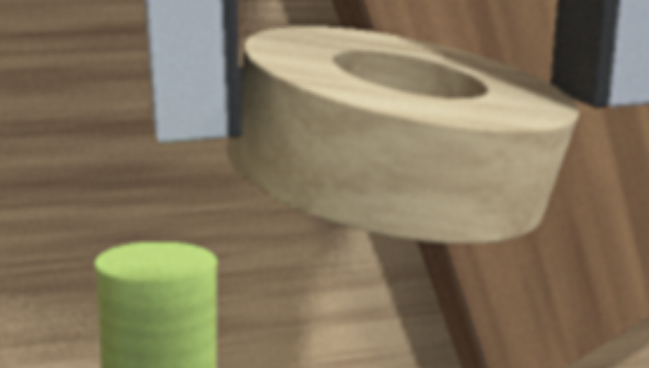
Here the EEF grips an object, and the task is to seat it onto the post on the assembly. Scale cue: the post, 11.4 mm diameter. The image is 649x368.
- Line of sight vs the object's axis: 72°
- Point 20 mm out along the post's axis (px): [152, 36]
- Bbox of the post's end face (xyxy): [96, 242, 216, 281]
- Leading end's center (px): [382, 178]
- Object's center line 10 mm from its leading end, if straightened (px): [390, 80]
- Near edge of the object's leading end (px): [392, 237]
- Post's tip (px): [156, 260]

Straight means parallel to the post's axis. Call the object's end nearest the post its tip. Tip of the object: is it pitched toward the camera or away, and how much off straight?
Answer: Away, 4°

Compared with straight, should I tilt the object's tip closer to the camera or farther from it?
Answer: Closer to the camera.
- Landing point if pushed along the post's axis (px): [380, 207]

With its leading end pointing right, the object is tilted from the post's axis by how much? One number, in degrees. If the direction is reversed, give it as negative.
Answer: -10

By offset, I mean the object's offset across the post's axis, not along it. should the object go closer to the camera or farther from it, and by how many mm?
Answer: closer to the camera, 19 mm

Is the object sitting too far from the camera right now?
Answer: Yes
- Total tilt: 11°
